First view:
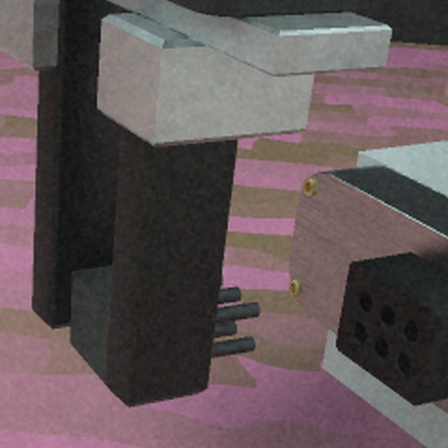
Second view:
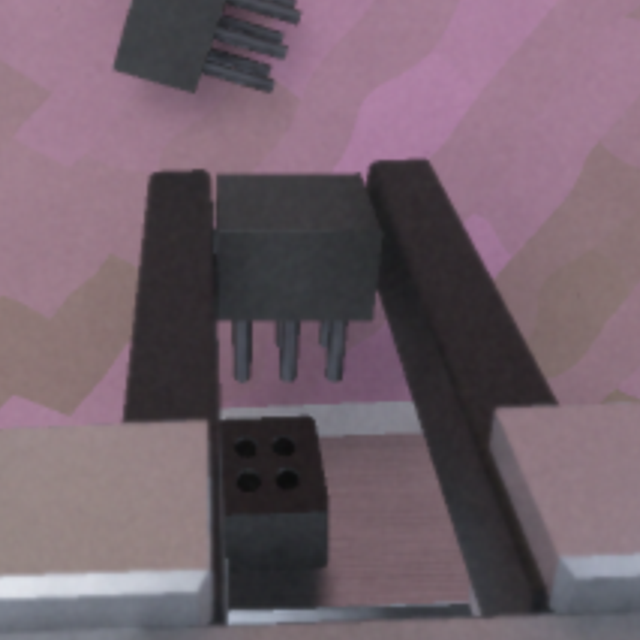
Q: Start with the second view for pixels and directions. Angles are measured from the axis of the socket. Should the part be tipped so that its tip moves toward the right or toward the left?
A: Its tip should move toward the right.
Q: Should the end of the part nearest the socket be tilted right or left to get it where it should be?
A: right
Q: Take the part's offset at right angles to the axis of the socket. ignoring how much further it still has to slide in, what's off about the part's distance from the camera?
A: it's too close
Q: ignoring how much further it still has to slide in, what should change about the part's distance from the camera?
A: make it farther
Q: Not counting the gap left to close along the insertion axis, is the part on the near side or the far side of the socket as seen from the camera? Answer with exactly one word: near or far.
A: near
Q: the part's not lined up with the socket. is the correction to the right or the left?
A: to the left
